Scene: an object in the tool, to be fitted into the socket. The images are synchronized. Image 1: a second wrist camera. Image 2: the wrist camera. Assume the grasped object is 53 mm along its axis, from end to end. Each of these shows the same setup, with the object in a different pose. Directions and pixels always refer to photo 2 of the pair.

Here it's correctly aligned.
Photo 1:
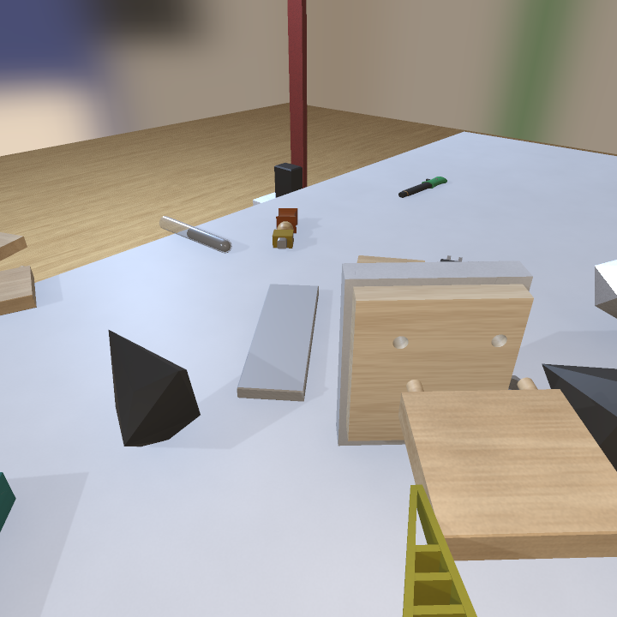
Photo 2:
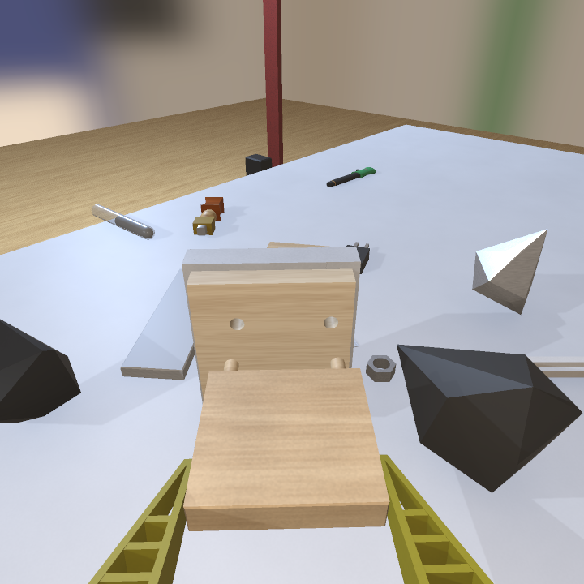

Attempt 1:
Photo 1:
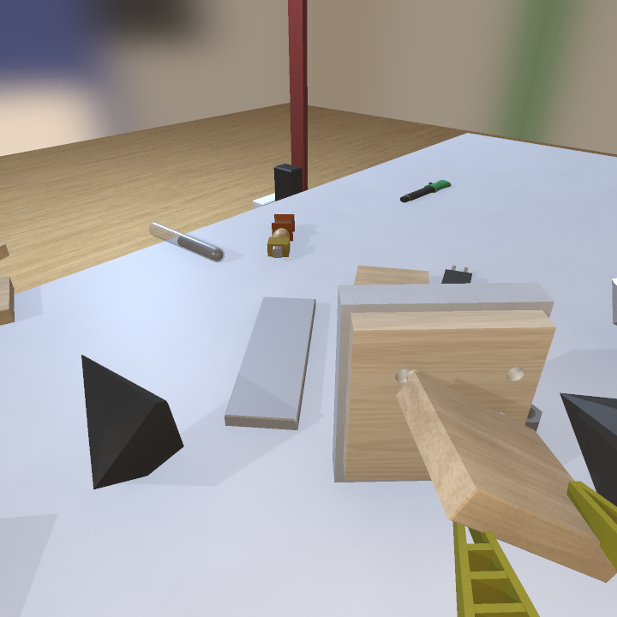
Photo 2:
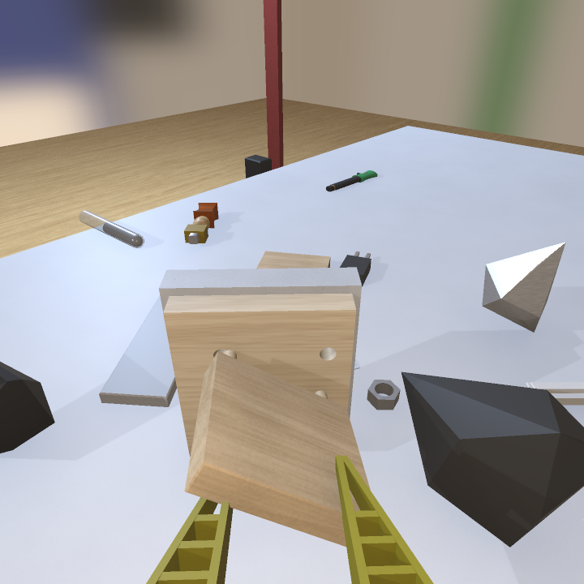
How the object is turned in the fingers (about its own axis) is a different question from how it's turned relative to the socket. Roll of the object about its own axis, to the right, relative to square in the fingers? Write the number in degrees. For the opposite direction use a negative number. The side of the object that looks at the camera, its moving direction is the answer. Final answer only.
30.5

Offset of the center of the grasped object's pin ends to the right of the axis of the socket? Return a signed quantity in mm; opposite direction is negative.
0.5

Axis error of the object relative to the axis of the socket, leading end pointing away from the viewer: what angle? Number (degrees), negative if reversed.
8.2

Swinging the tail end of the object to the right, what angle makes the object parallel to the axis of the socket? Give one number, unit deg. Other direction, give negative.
-3.0

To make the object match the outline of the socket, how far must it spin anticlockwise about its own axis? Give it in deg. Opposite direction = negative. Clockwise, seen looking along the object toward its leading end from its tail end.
30.8
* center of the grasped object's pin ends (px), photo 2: [276, 375]
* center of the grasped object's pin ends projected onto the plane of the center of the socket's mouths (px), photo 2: [276, 374]
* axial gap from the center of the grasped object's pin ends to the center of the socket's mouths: 0.8 mm

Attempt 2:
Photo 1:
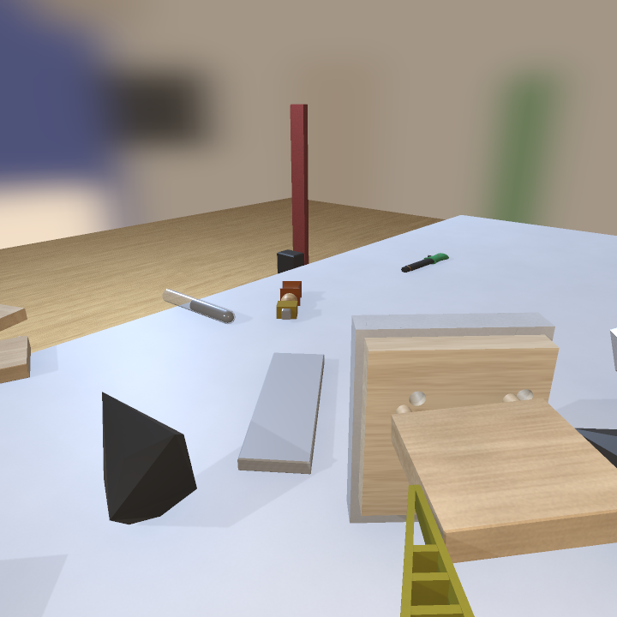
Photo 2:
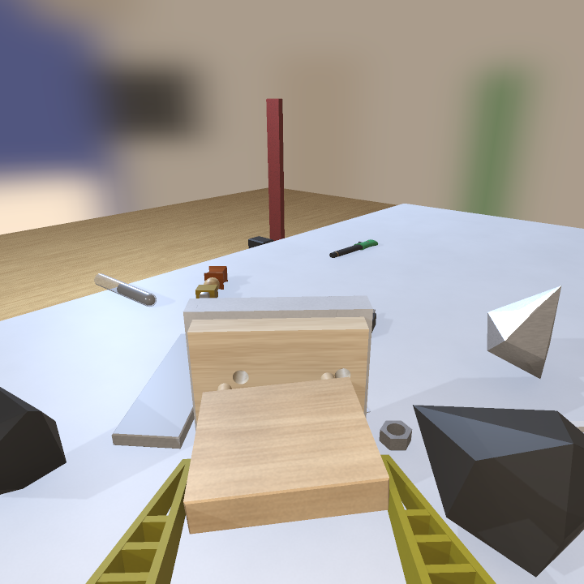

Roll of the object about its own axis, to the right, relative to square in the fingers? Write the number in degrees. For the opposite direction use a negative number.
-3.4

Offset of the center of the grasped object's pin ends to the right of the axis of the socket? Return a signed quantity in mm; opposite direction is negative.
-5.2

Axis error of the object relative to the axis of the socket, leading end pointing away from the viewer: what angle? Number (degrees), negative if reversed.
2.1

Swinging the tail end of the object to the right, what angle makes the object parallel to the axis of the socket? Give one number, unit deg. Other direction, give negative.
-3.7

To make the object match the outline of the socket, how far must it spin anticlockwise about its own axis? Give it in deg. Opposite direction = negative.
-3.3
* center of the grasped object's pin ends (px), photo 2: [276, 383]
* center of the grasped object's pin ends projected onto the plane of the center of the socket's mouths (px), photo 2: [276, 380]
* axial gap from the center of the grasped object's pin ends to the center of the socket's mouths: 1.7 mm

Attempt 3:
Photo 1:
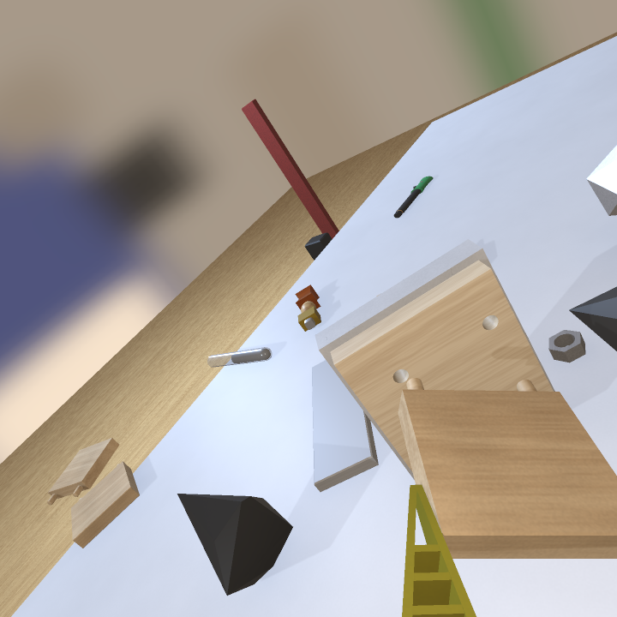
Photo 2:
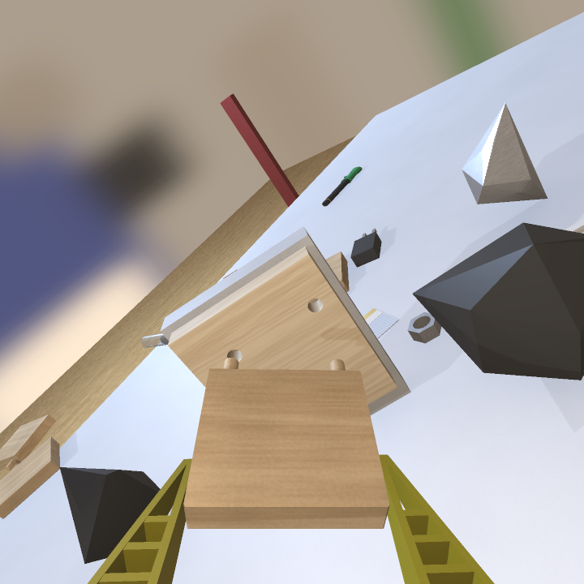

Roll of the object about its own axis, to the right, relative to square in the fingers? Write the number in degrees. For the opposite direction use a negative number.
2.4

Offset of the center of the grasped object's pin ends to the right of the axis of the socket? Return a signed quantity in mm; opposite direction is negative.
1.8

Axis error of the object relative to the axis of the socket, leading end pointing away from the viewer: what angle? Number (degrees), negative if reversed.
-9.0

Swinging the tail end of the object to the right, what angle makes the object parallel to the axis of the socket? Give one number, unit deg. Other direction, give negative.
5.3

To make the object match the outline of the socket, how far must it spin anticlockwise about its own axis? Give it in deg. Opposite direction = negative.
34.5
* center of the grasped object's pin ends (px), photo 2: [284, 362]
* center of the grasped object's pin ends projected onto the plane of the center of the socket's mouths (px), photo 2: [280, 339]
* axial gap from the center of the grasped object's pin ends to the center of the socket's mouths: 15.5 mm

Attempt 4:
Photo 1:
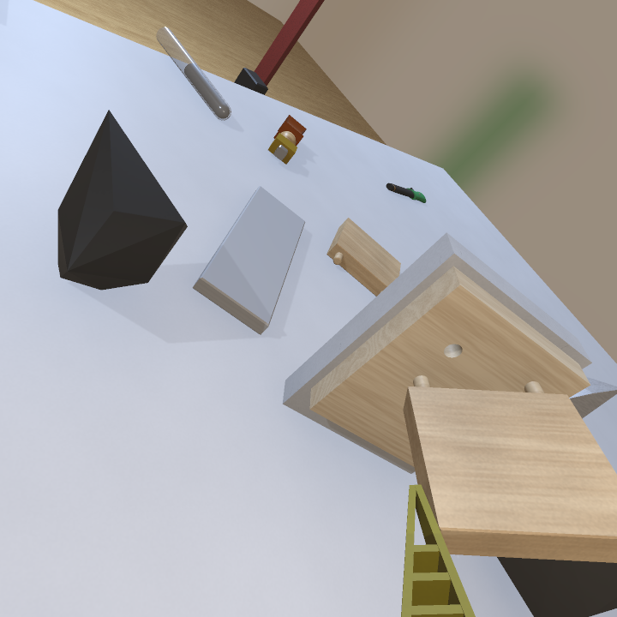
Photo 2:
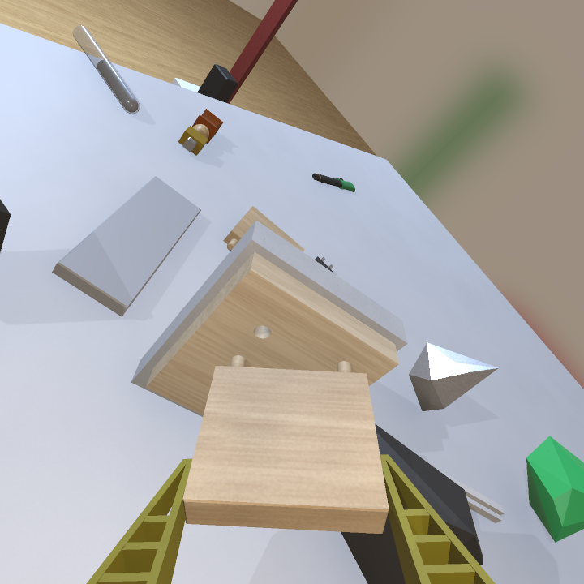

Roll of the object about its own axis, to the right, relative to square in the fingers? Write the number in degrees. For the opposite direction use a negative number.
2.9

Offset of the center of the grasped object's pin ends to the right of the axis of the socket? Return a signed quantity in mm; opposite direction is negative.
-4.5

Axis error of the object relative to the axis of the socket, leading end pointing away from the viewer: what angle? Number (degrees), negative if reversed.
5.3

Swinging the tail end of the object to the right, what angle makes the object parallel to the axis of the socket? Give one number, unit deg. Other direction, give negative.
-1.1

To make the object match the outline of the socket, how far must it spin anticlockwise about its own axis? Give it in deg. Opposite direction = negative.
-35.2
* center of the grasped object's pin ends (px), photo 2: [291, 362]
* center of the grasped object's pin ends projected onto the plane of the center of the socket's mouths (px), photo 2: [291, 361]
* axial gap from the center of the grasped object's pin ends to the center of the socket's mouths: 0.6 mm
